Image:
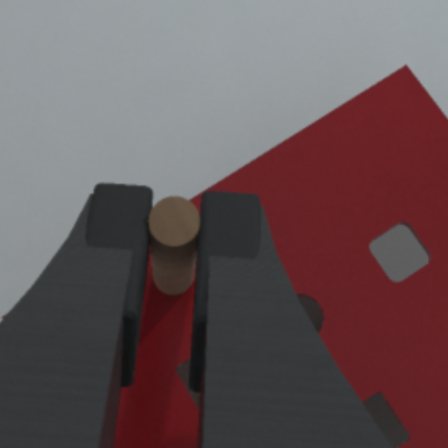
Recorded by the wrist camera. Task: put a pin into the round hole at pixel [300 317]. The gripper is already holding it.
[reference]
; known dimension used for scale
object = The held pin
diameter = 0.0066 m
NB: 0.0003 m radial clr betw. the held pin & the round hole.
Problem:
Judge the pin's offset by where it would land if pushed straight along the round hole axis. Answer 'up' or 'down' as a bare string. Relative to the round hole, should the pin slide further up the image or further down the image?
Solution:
down
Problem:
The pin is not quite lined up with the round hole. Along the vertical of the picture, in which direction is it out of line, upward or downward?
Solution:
Upward
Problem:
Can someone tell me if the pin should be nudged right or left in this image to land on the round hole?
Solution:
It should be nudged right.
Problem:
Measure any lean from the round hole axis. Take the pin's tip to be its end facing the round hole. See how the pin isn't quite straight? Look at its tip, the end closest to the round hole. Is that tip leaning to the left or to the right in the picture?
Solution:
Left
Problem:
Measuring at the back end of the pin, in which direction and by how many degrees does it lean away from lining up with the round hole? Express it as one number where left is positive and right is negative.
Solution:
-4°
